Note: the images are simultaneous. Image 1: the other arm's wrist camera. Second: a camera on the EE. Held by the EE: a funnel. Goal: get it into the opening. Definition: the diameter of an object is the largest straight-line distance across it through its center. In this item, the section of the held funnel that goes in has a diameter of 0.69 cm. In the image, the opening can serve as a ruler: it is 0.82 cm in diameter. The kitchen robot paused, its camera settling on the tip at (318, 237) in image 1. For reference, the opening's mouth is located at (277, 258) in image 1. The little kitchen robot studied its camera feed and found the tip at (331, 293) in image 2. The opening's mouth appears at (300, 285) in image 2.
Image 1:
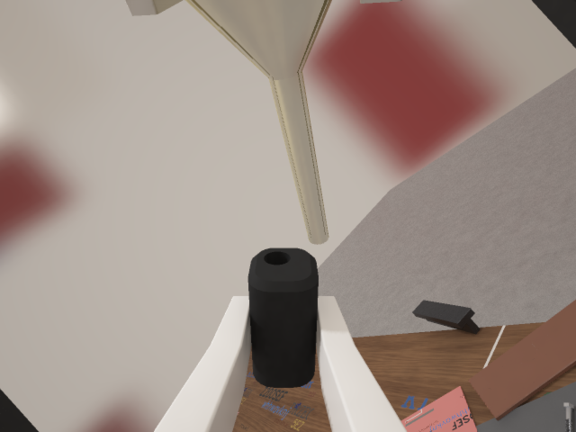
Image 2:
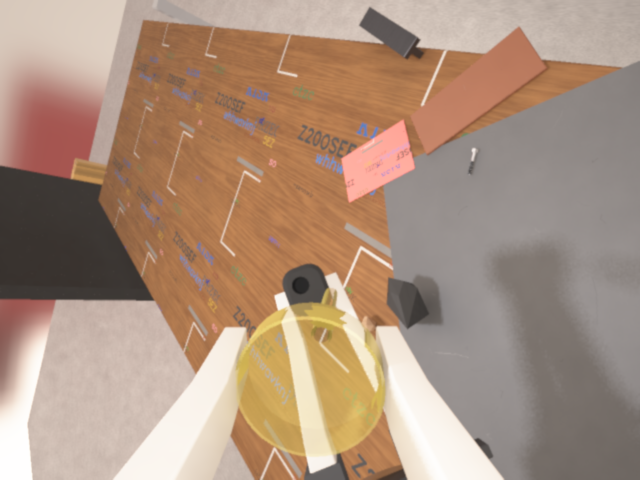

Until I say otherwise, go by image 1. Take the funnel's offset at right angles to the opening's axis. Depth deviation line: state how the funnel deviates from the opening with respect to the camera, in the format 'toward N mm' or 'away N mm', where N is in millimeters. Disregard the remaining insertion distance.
toward 7.9 mm
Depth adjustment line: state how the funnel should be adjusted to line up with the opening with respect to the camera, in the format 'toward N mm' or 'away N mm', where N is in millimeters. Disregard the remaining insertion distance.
away 7.9 mm
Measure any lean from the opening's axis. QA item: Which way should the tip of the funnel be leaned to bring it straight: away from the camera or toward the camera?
The tip should be leaned 13° toward the camera.
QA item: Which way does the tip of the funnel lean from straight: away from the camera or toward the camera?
The tip leans 13° away from the camera.
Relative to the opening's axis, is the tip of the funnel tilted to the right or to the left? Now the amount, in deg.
right, 11°
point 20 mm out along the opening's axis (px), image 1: (276, 196)
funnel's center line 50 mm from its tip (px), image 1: (278, 39)
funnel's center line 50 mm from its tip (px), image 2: (319, 343)
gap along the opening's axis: 11.1 mm
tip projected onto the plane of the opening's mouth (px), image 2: (330, 293)
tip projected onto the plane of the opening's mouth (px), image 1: (317, 272)
